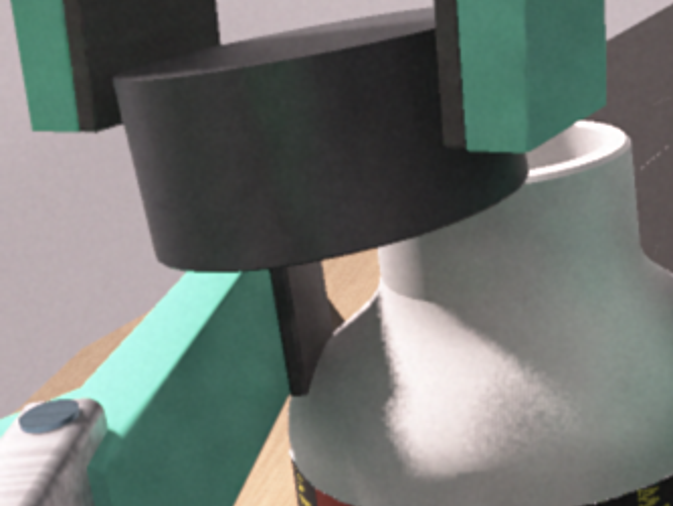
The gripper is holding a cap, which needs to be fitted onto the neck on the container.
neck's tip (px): [500, 148]
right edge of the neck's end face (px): [622, 133]
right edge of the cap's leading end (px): [528, 171]
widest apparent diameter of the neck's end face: 253 px
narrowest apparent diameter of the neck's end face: 56 px
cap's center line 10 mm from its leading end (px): [329, 115]
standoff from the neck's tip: 0.0017 m
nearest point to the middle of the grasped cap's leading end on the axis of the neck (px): [498, 135]
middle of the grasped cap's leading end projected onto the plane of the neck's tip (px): [351, 224]
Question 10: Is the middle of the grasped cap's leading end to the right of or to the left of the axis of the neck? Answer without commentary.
left
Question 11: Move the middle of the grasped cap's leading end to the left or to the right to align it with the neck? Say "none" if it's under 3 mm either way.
right
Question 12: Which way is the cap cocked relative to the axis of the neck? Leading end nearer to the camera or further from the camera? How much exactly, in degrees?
2° nearer
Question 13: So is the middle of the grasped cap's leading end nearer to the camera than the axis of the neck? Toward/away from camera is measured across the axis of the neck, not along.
yes
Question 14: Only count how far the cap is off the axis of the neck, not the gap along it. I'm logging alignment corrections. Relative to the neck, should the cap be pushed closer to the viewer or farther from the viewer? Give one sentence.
It should be pushed farther from the viewer.
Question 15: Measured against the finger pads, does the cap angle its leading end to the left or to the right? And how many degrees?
8° right
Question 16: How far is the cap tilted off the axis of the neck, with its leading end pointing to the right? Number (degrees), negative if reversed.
4
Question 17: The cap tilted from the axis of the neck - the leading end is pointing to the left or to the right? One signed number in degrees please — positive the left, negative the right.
-4
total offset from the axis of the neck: 0.0318 m
